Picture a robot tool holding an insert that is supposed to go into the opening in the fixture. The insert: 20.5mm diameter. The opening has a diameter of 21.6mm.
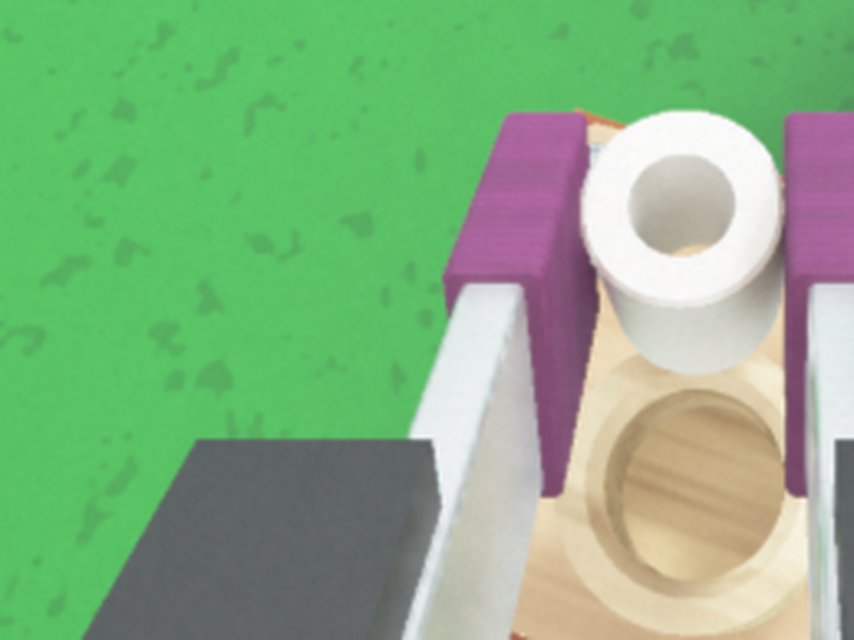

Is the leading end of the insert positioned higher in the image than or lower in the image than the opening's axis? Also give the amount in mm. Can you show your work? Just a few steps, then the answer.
Tip at (698, 289), opening at (693, 480)
Gap along the axis ≈ 3.3 mm
Pushed straight in, it lands at (700, 295)
Its miss has a component of 184.1 px toward the top of the picture
Scale that way ≈ 8.5 px/mm
Offset = 184.1 / 8.5 = 21.7 mm
Answer: higher, 21.7 mm

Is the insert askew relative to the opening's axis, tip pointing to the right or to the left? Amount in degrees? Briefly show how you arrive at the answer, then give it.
Tip at (698, 289)
30 mm back along its center line: (682, 210)
If it were straight, that would be at (675, 217)
The difference has a component of 7.3 px to the right
At about 9.94 px/mm, that's 7.3 / 9.94 = 0.7 mm
Its upper end leans asin(0.7 / 30) = 1° that way, so its tip points to the left
Answer: left, 1 degree

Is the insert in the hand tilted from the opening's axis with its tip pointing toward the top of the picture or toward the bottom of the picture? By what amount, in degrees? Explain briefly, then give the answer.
Tip at (698, 289)
30 mm back along its center line: (682, 210)
If it were straight, that would be at (675, 217)
The difference has a component of 6.9 px toward the top of the picture
At about 9.62 px/mm, that's 6.9 / 9.62 = 0.7 mm
Its upper end leans asin(0.7 / 30) = 1° that way, so its tip points toward the bottom of the picture
Answer: down, 1 degree
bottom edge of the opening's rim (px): (691, 579)
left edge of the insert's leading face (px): (614, 289)
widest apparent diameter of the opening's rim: 195 px
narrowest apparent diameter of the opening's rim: 182 px
